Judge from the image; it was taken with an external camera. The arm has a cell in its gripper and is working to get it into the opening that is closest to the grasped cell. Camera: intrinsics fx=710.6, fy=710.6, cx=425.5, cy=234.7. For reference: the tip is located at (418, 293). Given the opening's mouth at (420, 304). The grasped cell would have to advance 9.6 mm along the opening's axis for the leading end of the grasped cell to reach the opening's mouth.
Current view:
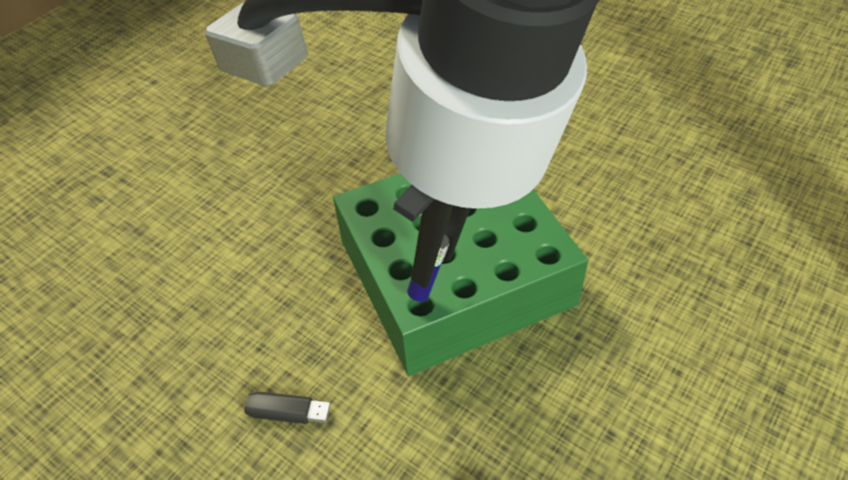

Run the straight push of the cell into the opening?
No. Swing the cell's top 16° to the left and 3° toward the viewer, pivoting on its tip. Shift the cell 0.9 mm to the right and 2.3 mm toward the viewer. Then slide it straight in.
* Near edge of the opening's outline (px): (421, 315)
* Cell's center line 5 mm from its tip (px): (419, 288)
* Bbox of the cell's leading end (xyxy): [406, 284, 429, 302]
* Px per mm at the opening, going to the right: 1.6
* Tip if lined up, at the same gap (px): (419, 295)
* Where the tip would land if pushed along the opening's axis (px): (418, 301)
